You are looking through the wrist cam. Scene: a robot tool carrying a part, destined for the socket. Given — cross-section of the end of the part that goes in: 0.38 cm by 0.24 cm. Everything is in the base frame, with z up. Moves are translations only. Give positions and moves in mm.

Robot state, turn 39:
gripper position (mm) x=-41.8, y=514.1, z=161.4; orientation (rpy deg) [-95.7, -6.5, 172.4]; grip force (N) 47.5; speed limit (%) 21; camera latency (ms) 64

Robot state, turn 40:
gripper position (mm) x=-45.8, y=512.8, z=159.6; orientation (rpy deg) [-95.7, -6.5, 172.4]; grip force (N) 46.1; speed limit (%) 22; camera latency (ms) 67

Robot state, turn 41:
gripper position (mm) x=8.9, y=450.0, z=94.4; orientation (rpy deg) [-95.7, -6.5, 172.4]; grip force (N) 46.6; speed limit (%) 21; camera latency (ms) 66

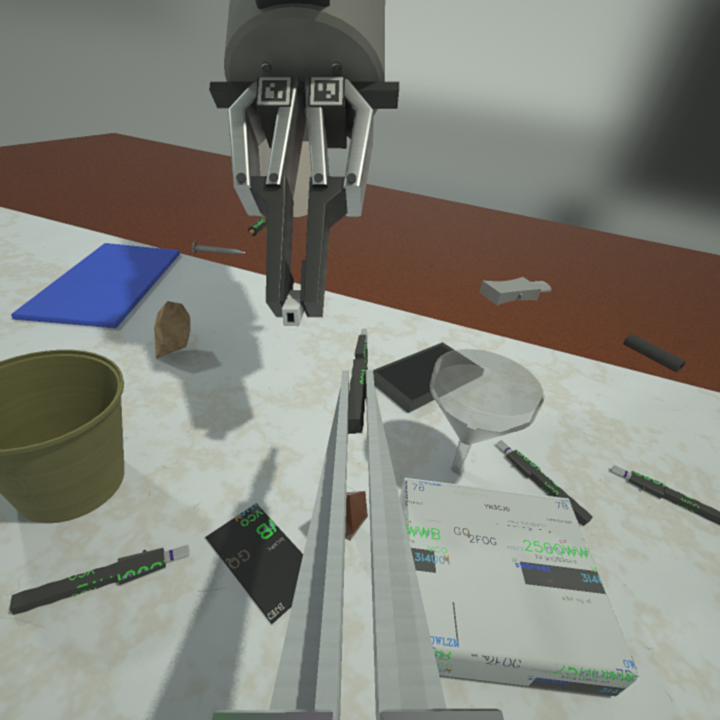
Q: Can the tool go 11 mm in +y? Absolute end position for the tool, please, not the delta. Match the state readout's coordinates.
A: x=8.9, y=461.0, z=94.4
